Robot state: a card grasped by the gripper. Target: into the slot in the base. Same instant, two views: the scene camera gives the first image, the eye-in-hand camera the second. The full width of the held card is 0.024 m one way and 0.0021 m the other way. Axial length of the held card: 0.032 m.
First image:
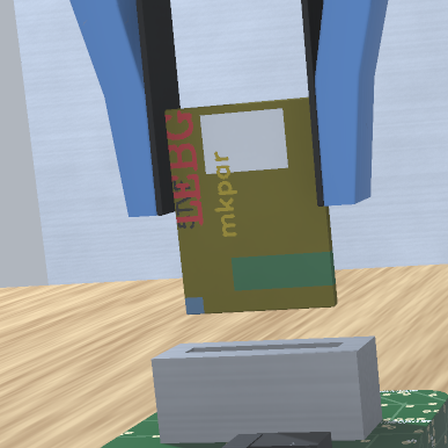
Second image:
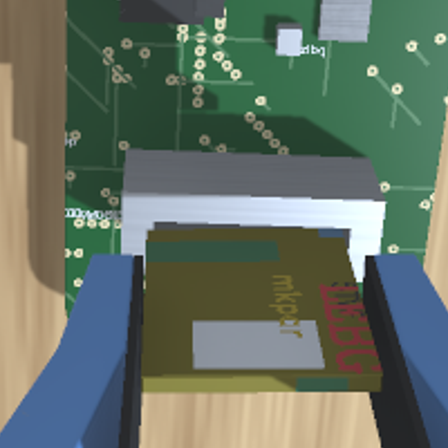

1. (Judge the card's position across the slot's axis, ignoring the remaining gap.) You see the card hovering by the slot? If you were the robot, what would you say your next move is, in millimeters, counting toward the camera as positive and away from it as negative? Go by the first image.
-4.1 mm
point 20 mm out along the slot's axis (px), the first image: [251, 222]
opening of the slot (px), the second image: [251, 238]
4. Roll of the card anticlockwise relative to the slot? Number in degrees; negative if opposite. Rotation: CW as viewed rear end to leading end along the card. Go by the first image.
3
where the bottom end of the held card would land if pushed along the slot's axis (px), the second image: [240, 211]
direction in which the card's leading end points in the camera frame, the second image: [-0.02, -0.43, 0.90]
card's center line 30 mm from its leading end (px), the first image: [242, 116]
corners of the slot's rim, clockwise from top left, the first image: [184, 352], [193, 347], [344, 342], [337, 347]
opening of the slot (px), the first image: [263, 347]
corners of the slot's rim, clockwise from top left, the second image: [153, 221], [351, 228], [348, 254], [152, 247]
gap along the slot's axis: 6.7 mm
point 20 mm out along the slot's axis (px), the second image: [262, 319]
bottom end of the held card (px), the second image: [243, 235]
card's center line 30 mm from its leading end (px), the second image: [260, 373]
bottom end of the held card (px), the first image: [261, 310]
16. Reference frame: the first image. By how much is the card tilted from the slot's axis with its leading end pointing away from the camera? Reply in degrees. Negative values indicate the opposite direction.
0
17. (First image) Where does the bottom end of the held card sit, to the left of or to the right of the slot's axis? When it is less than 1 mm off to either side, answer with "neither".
neither
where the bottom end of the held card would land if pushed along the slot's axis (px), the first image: [265, 352]
